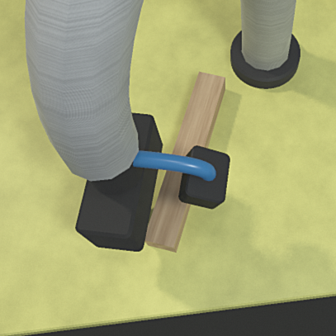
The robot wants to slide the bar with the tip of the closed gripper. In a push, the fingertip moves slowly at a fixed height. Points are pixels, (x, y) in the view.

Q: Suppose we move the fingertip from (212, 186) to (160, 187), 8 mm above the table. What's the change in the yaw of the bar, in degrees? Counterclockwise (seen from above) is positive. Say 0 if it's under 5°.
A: -24

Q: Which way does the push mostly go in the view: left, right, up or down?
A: left
